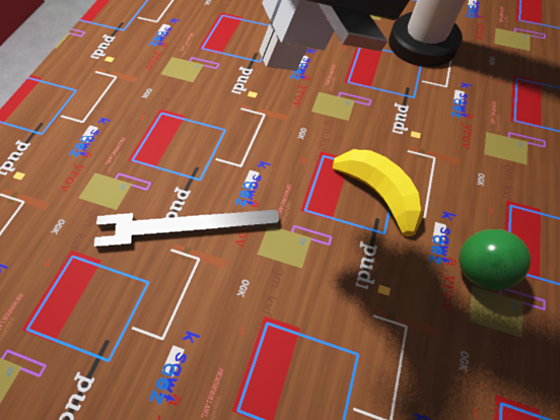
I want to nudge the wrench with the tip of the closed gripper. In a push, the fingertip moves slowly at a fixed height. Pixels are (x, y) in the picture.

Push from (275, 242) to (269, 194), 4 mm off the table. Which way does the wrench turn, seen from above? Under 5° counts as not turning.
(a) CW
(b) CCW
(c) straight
b
